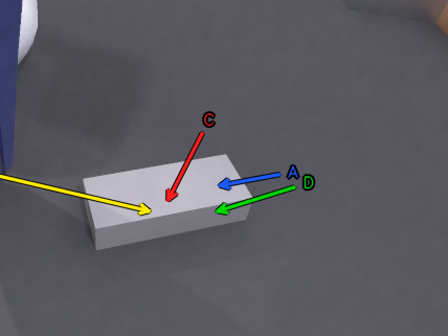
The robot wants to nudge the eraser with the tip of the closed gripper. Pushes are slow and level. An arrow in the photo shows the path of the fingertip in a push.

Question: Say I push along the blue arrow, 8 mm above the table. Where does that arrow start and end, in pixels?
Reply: From (279, 174) to (220, 185)

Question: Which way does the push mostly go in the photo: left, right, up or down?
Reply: left

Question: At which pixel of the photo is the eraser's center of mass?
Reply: (164, 199)

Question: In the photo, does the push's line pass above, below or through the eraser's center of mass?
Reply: Through it

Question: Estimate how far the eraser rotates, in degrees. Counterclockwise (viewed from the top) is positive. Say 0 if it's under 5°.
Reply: 0
